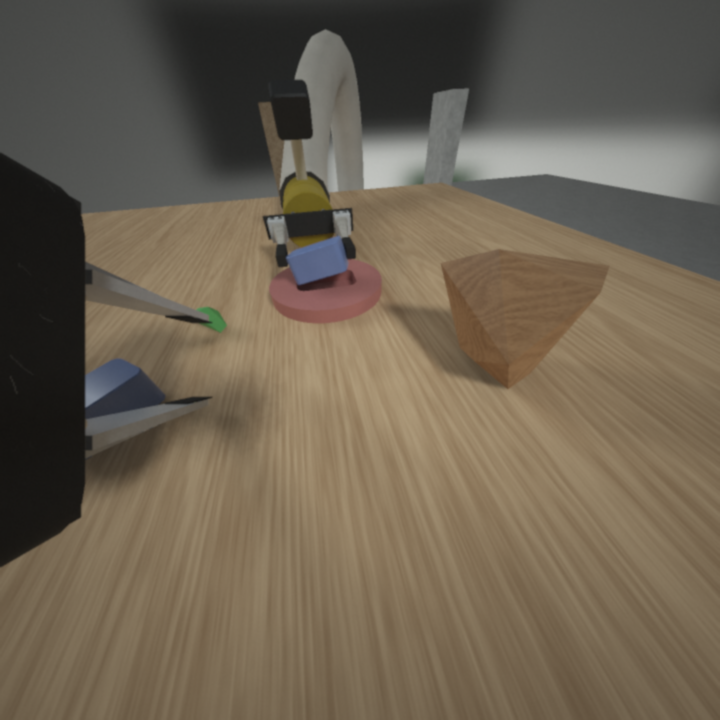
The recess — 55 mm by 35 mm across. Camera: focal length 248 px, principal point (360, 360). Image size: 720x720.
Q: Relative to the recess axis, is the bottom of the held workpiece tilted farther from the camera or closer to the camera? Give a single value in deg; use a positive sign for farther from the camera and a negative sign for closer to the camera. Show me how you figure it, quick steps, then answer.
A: If it were straight, the held workpiece would be seen about 66° from end-on
It's seen about 77° from end-on
Its rear end leans 77 - 66 = 11° farther from the camera, so its bottom points closer to the camera
So: -11
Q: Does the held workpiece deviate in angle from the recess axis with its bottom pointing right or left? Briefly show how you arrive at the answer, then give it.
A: Bottom at (323, 274)
20 mm back along its center line: (315, 251)
If it were straight, that would be at (320, 251)
The difference has a component of 5.2 px left
At about 1.17 px/mm, that's 5.2 / 1.17 = 4.4 mm
Its rear end leans asin(4.4 / 20) = 13° that way, so its bottom points right
So: right
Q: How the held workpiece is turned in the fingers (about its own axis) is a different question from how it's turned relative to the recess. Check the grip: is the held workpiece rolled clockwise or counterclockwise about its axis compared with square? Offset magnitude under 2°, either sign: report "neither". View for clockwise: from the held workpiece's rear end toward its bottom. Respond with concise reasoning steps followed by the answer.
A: Across its bottom, its midline runs from (300, 280) to (347, 267)
Square in the fingers, that would run from (299, 282) to (347, 265)
So it's rolled about 14° clockwise
So: clockwise
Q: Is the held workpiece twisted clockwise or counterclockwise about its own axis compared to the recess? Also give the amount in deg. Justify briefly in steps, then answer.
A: Across its bottom, its midline runs from (300, 280) to (347, 267)
Matched to the recess, that would run from (299, 282) to (347, 265)
So it's rolled about 13° clockwise
So: clockwise, 13°
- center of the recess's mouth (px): (325, 279)
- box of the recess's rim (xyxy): [296, 269, 356, 291]
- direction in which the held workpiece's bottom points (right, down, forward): [0.28, 0.78, 0.56]
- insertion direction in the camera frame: [0.04, 0.72, 0.69]
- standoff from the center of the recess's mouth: 7.2 mm
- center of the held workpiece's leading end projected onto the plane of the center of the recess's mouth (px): (324, 281)
